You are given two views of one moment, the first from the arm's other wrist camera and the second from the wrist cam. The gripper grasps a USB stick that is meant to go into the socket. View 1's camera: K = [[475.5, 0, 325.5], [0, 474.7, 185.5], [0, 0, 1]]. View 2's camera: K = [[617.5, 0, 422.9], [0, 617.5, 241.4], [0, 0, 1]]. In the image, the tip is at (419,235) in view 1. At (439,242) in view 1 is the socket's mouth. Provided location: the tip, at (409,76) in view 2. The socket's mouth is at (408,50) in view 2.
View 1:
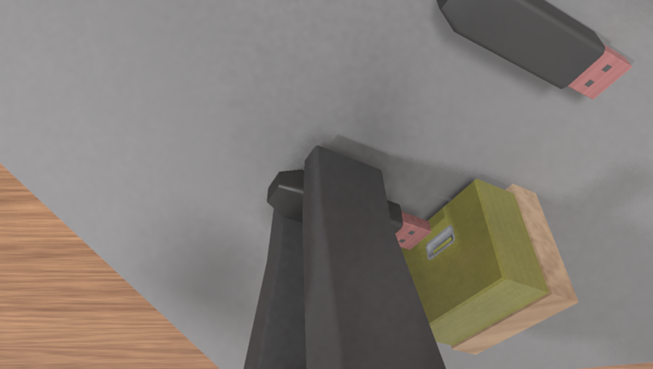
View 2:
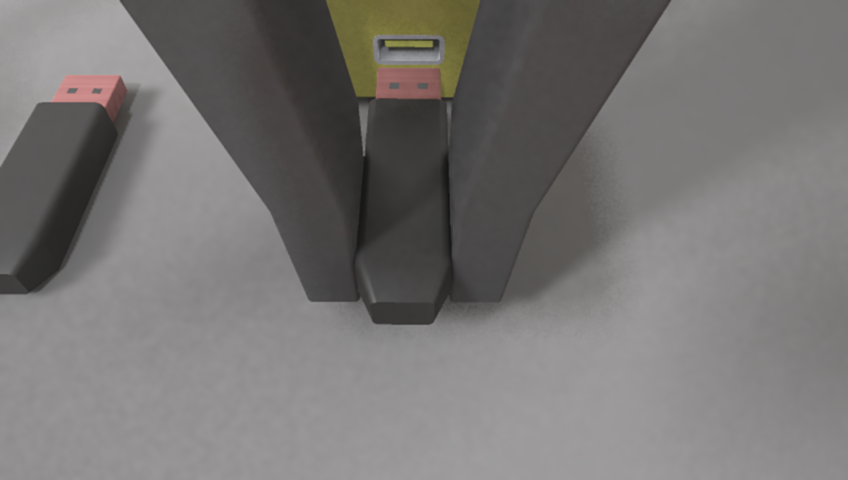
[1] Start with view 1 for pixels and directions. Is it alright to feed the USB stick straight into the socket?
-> Yes. It's lined up and straight, so guide it straight in.
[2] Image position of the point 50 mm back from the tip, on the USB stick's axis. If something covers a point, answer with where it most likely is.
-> (284,190)
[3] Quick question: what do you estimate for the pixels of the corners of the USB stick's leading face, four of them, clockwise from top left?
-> (408,239), (429,221), (432,232), (410,250)
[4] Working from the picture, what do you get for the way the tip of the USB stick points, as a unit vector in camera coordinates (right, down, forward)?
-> [0.88, 0.31, 0.36]
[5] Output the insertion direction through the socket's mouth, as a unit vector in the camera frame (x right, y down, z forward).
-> [0.88, 0.31, 0.36]
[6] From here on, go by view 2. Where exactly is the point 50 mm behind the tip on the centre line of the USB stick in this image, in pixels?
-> (403,291)
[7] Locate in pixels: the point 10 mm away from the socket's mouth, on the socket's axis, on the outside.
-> (408,81)
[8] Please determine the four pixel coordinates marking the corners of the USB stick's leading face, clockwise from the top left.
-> (377,66), (440,67), (439,86), (379,85)
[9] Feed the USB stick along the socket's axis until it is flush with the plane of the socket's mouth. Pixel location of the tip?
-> (409,51)
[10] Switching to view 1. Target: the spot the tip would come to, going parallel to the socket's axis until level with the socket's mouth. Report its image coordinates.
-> (439,242)
